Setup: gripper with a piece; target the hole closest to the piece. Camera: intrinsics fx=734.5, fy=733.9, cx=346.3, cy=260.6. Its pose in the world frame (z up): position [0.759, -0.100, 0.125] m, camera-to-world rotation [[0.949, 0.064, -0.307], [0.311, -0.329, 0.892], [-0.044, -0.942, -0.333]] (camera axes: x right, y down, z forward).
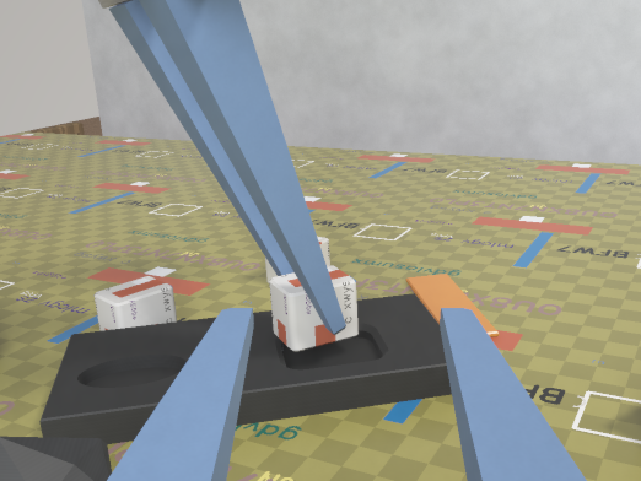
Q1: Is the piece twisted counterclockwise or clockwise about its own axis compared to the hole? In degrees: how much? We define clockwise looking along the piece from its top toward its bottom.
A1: counterclockwise, 15°

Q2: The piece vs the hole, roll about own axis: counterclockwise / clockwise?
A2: counterclockwise

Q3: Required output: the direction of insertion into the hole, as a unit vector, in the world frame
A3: [0.00, 0.00, -1.00]

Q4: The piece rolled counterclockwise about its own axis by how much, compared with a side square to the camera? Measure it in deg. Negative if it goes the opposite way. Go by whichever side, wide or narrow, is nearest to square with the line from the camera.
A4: 23

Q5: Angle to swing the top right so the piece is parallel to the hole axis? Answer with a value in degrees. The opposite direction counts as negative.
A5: 0

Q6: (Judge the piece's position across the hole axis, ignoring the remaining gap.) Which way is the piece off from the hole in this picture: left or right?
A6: left

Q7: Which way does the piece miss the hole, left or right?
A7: left

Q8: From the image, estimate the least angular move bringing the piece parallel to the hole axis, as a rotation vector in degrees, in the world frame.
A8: [0, 0, 0]

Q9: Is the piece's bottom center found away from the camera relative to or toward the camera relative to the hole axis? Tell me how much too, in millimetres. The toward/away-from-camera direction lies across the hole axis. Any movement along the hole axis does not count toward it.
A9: away, 4.0 mm
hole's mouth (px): (330, 344)
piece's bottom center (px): (315, 334)
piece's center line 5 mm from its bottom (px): (314, 321)
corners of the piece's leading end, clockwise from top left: (274, 333), (335, 318), (357, 335), (294, 352)
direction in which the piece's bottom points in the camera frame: [0.04, 0.94, 0.33]
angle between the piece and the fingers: 21°
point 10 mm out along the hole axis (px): (329, 318)
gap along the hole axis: 2.5 mm
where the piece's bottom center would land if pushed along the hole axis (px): (316, 340)
